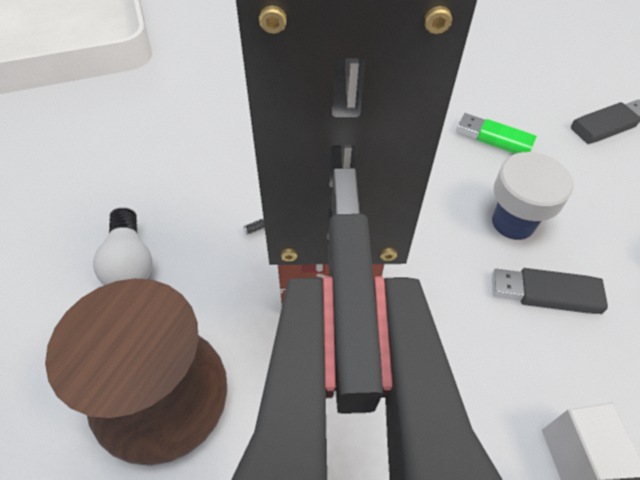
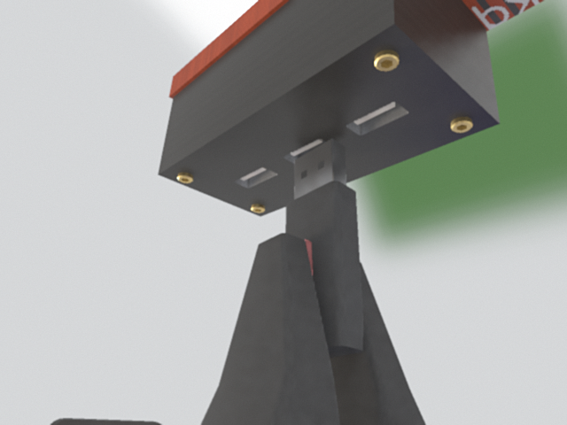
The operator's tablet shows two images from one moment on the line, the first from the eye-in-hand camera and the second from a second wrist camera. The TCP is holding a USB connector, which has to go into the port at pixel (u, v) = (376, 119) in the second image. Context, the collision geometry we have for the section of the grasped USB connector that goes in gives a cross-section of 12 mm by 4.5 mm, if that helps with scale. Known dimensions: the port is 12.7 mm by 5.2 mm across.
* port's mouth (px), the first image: (338, 224)
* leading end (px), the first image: (343, 185)
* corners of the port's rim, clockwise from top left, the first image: (328, 208), (351, 208), (348, 240), (327, 240)
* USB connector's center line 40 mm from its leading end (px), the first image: (356, 372)
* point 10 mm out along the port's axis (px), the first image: (340, 259)
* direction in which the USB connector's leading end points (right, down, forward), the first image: [-0.04, -0.86, 0.50]
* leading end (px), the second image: (319, 153)
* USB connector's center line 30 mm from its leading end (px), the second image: (320, 275)
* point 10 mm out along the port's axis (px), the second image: (377, 161)
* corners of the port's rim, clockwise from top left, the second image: (345, 125), (394, 101), (409, 112), (360, 135)
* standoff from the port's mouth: 1.7 mm
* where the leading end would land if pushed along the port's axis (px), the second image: (319, 146)
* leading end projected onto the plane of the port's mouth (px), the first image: (342, 179)

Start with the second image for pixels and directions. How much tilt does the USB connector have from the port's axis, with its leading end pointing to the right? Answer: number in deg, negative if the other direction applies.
-3

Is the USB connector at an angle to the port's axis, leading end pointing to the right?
no

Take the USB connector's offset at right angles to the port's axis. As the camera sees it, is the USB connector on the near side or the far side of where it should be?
the far side

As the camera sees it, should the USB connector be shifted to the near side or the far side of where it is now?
the near side

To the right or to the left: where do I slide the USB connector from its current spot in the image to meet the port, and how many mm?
To the right, 12.4 mm

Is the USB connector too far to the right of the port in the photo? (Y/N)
N

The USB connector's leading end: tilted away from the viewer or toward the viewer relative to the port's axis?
away

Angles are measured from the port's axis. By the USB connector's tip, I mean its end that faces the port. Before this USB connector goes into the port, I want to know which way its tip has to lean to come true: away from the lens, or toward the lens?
Toward the lens

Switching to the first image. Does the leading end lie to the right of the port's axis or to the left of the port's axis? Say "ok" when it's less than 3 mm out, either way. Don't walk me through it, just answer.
ok

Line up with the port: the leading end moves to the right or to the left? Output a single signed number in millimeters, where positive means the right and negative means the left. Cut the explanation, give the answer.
-1.4
